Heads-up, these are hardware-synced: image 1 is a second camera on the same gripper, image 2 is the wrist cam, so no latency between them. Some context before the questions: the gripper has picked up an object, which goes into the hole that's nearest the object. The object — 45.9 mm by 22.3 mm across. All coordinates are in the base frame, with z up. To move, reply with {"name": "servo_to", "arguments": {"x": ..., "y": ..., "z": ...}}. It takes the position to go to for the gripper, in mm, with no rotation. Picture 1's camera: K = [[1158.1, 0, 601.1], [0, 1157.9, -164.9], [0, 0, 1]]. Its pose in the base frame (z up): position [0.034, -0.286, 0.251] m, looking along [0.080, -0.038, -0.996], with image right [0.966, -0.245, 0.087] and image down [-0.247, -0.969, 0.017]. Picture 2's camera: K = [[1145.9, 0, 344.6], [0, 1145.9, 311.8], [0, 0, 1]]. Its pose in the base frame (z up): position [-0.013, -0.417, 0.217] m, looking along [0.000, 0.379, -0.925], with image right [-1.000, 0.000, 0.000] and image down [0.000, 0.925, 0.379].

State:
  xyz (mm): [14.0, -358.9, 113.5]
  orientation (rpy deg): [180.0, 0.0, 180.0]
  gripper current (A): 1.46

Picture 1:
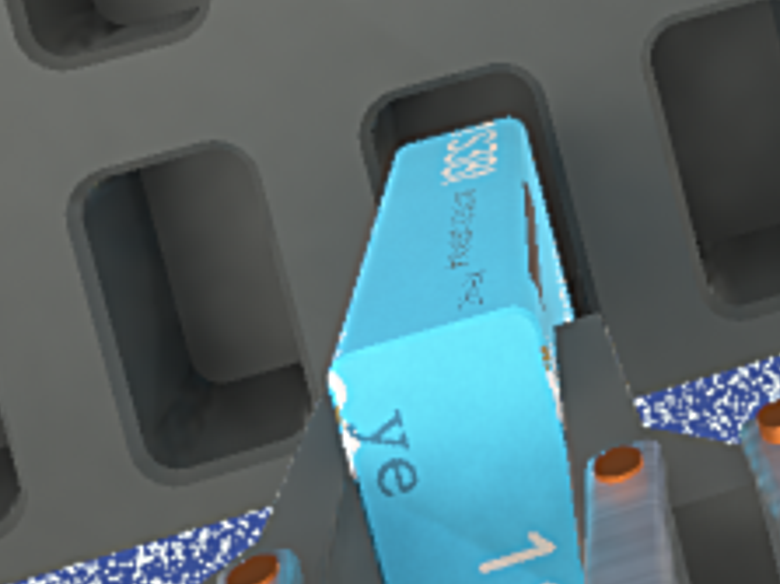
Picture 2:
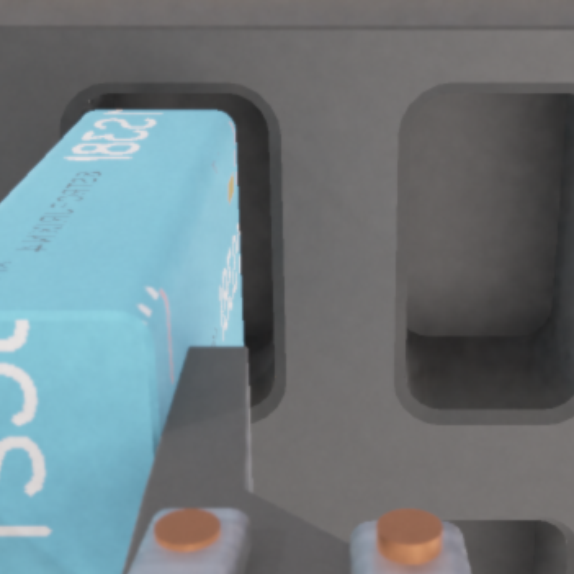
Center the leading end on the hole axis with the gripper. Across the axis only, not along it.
{"name": "servo_to", "arguments": {"x": 13.3, "y": -356.1, "z": 113.5}}
